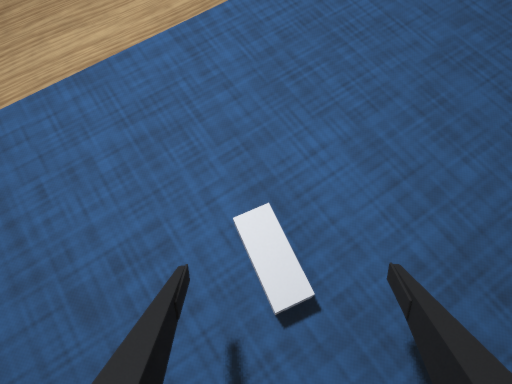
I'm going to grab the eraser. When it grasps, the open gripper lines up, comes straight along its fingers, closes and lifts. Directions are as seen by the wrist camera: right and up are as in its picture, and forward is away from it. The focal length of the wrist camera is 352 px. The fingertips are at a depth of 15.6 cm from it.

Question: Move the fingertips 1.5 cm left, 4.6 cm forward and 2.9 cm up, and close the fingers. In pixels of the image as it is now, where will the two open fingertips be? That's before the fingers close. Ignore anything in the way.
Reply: (179, 203) and (331, 201)

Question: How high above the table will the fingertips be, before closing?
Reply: 1.9 cm

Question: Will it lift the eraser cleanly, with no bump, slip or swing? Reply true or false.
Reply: false
